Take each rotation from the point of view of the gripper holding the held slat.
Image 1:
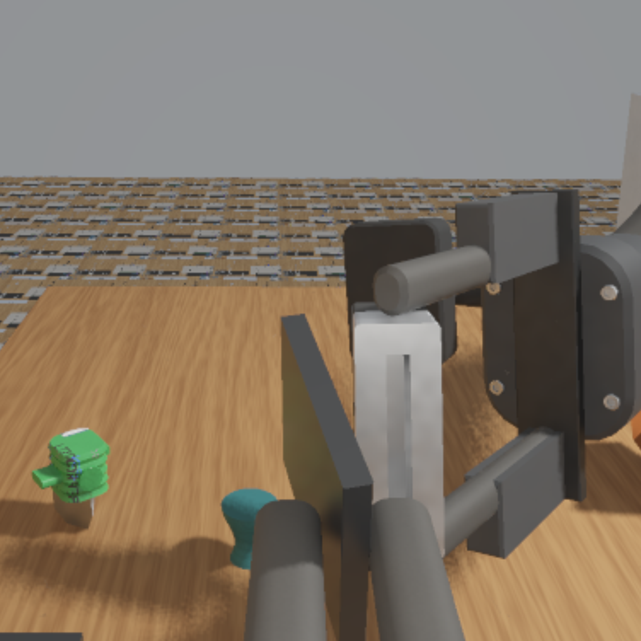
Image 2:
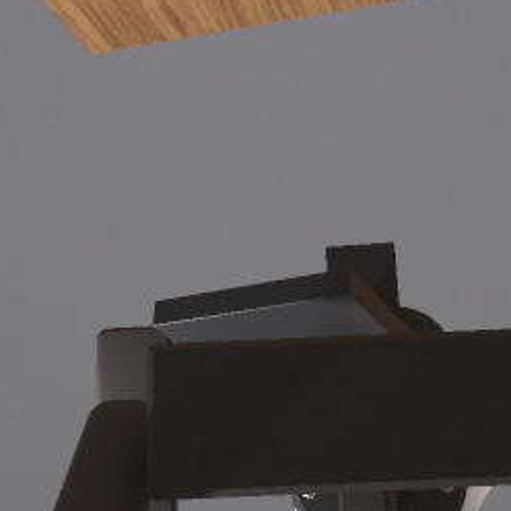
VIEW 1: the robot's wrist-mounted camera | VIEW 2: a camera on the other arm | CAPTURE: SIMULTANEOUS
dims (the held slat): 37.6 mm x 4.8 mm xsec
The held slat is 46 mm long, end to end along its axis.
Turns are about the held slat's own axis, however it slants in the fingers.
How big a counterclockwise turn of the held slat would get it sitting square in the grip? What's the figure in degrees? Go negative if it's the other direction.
1

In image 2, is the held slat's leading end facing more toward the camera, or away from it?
toward

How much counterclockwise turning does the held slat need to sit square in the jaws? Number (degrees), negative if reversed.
1
